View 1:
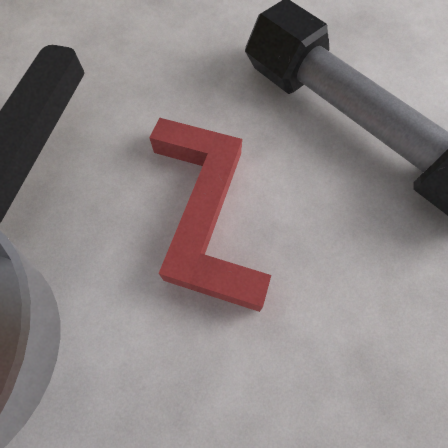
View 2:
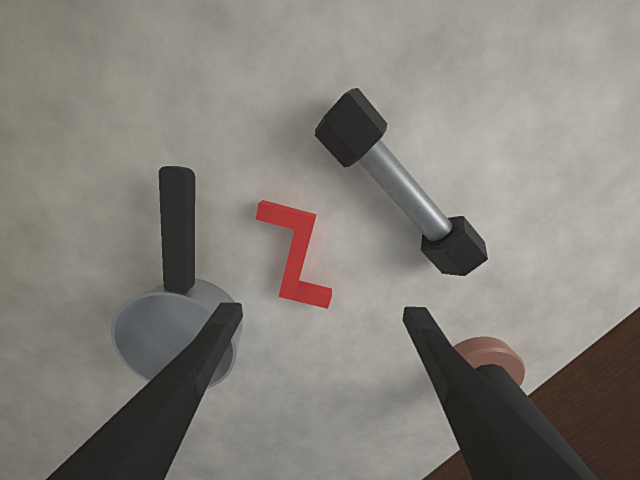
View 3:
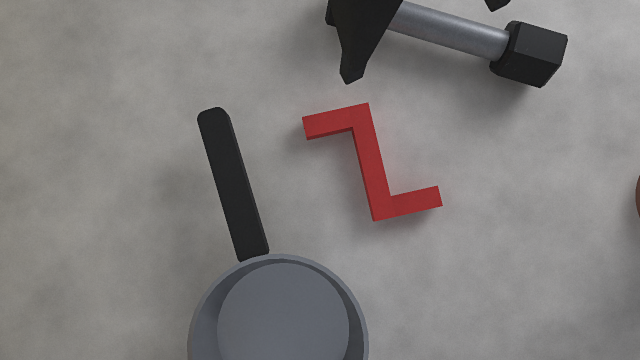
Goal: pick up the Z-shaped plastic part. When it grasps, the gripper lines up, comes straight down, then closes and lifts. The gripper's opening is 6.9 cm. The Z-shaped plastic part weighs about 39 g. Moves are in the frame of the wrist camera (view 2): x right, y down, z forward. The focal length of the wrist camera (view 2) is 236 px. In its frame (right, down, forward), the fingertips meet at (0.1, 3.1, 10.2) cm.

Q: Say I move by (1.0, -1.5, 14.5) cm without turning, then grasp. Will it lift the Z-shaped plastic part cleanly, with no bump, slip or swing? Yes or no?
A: No

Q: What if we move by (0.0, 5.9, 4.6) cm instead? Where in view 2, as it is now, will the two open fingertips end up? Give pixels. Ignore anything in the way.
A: (266, 382) and (376, 385)

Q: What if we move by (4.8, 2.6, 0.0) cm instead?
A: (354, 370) and (515, 375)
